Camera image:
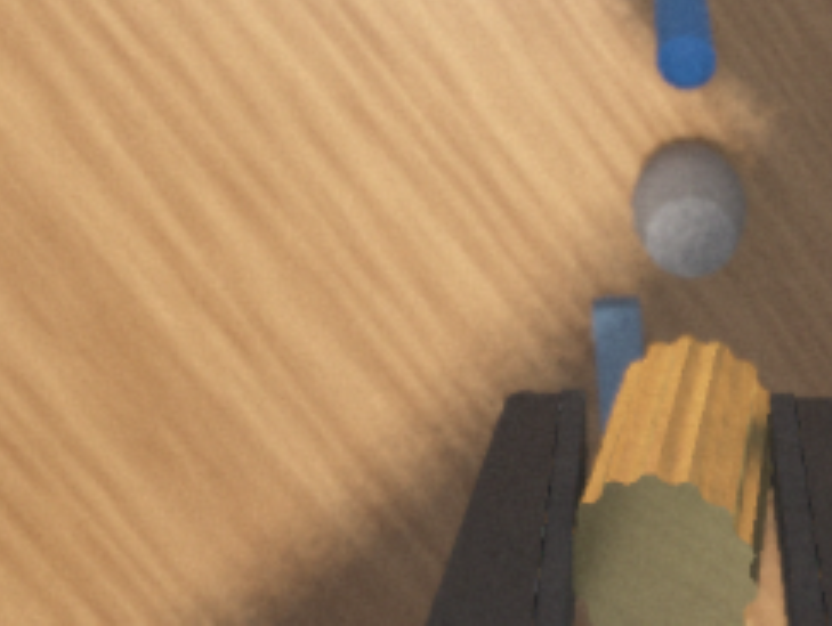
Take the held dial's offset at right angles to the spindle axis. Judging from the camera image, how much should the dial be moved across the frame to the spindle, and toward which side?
2.1 mm toward the right

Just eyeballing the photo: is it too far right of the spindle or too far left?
It's too far left.

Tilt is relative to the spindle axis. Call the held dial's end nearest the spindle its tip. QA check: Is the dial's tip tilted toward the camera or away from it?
The tip is tilted 11° away from the camera.

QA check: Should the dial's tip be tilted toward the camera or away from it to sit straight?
The tip should be tilted 11° toward the camera.

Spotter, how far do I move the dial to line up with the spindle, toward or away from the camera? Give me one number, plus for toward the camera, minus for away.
+8.0 mm

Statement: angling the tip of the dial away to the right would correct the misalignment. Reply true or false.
false

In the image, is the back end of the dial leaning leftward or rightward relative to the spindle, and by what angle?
Leftward, 10°

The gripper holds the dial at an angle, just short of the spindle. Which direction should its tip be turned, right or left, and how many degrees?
Left, 10 degrees
